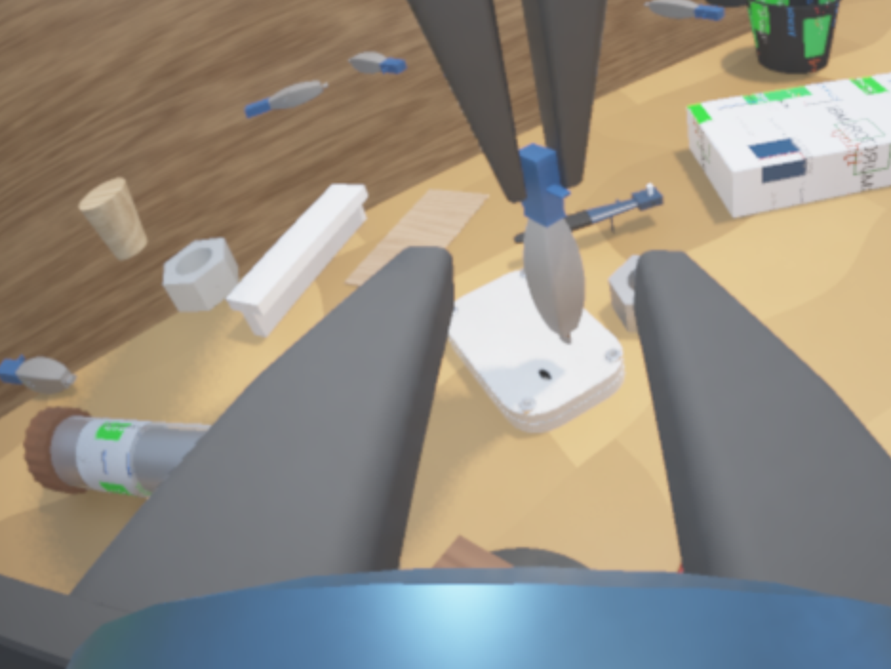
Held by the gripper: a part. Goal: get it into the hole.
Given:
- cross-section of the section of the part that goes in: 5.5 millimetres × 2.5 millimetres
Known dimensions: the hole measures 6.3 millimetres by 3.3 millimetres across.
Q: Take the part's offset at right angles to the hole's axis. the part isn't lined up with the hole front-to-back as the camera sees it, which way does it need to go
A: forward, toward the camera
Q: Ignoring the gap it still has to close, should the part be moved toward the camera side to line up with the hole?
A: Yes
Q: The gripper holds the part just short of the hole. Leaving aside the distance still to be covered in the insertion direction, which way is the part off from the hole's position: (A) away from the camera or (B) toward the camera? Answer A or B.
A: A
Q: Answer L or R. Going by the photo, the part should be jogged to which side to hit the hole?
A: L
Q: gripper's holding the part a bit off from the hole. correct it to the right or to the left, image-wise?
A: to the left
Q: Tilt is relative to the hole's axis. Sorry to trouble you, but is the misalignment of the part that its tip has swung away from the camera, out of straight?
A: No
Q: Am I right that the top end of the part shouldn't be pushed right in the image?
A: Yes
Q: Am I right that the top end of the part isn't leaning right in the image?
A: No
